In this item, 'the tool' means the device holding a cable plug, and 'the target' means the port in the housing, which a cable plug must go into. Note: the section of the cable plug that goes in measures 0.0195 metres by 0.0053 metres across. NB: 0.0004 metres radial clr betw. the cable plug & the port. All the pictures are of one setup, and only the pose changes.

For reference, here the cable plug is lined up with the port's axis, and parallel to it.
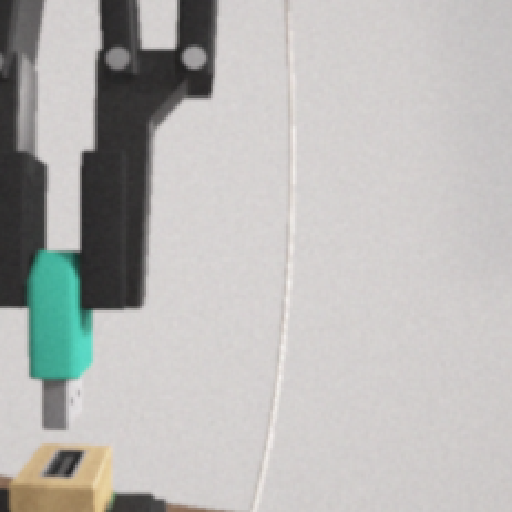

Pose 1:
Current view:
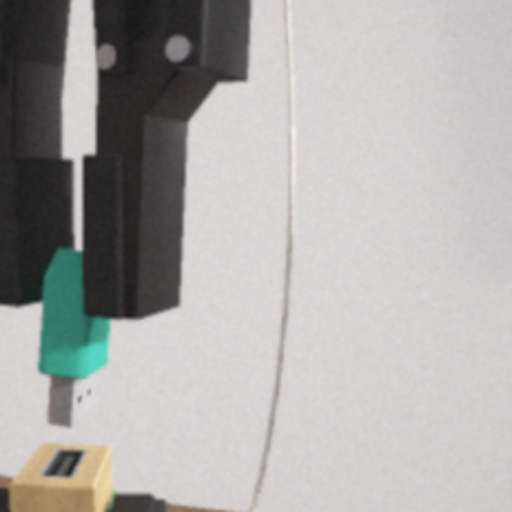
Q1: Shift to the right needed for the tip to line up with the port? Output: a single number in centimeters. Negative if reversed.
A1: -0.16

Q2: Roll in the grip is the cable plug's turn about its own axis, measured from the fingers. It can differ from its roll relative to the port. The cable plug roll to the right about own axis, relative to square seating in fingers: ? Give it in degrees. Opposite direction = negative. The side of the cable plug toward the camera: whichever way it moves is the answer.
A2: 22

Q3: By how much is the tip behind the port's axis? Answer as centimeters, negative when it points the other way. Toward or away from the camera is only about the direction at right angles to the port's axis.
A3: 0.19

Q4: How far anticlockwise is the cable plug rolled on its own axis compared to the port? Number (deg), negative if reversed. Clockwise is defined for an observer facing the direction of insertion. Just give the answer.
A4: -6
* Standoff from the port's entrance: 1.00 cm

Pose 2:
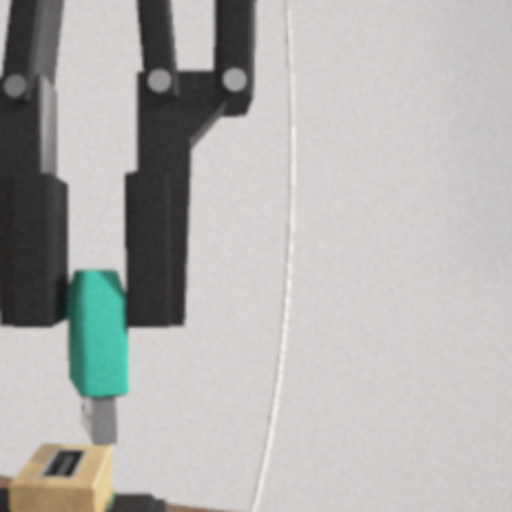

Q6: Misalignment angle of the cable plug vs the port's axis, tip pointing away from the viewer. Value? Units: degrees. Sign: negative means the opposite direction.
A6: 0

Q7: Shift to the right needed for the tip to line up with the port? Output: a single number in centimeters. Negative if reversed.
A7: -0.75

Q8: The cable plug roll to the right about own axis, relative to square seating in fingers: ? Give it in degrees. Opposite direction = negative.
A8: 16

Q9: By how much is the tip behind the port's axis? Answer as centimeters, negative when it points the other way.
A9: 0.22

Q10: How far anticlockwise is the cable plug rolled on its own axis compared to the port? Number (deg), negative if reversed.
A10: 16
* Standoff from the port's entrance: 0.59 cm

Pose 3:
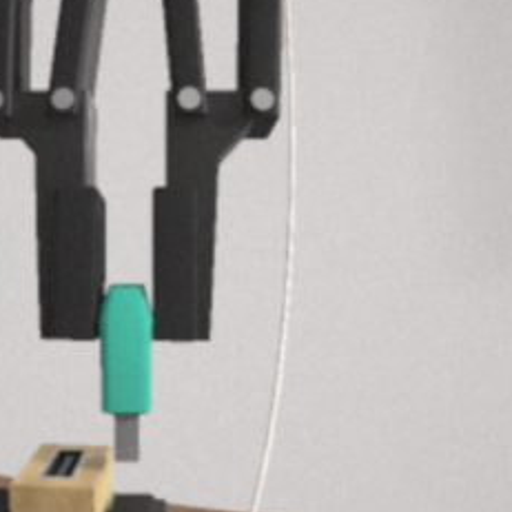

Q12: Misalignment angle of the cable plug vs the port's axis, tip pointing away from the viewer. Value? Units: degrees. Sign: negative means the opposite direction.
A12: 0

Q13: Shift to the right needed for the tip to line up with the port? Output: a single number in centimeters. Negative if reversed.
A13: -1.37

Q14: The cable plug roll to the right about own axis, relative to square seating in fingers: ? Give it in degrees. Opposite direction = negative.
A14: 2

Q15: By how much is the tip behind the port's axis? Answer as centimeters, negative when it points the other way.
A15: 0.14

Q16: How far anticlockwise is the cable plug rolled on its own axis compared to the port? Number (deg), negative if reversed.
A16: 4
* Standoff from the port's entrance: 0.26 cm

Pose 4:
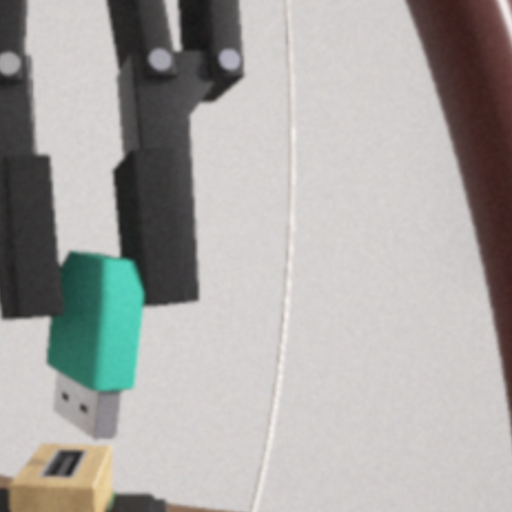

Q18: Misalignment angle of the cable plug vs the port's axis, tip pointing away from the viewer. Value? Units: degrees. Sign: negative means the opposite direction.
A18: 4

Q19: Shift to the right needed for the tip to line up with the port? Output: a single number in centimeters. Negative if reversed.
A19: -0.41

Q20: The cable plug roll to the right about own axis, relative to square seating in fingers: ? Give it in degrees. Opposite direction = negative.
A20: 19

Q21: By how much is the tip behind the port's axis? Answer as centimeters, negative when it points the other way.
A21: -0.20

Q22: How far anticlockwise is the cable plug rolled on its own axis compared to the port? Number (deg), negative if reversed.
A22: 36
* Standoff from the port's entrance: 0.92 cm

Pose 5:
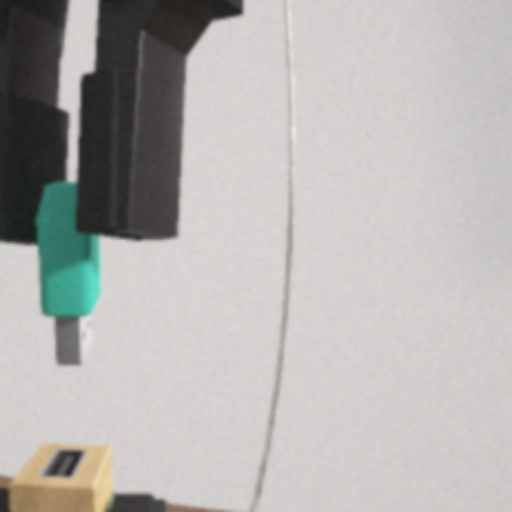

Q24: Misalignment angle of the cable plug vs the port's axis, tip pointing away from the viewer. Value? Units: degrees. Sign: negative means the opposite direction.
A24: 8

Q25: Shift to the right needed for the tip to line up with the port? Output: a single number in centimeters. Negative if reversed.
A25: -0.26

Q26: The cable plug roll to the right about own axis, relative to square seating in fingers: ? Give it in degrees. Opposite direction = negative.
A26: 31

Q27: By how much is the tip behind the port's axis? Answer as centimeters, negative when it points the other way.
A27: 0.22

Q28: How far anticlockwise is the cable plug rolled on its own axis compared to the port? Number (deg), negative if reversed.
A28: 2
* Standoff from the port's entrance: 2.41 cm

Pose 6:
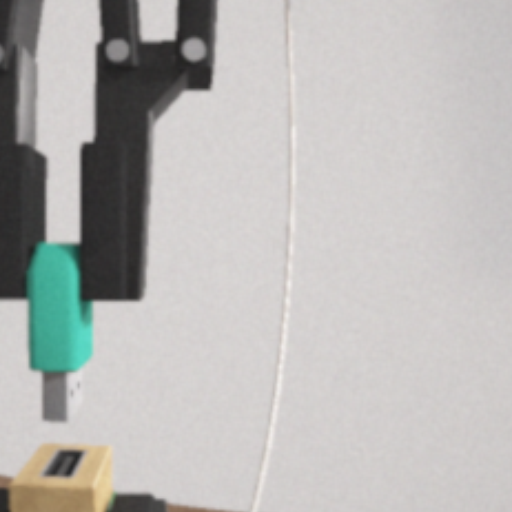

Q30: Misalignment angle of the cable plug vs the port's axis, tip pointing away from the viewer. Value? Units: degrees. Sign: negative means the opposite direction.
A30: 0

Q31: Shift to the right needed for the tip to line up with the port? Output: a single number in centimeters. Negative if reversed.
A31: 0.00

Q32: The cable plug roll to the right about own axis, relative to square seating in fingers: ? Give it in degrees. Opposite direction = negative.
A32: 0

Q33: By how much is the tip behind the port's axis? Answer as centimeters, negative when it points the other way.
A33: 0.02

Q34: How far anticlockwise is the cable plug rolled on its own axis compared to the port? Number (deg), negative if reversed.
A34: 0
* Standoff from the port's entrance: 1.15 cm

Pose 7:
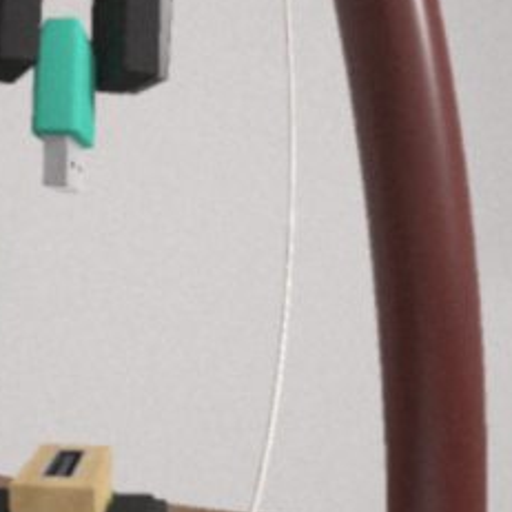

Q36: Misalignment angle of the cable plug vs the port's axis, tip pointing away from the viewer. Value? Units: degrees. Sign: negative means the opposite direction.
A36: 0

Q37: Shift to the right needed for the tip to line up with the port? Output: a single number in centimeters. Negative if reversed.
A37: -0.02

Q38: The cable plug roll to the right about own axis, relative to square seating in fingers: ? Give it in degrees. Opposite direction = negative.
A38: -29

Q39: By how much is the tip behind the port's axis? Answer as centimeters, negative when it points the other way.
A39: 0.26

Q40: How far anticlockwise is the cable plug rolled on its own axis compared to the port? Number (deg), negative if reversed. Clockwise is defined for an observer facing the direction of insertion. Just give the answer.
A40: 0
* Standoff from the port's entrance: 5.89 cm
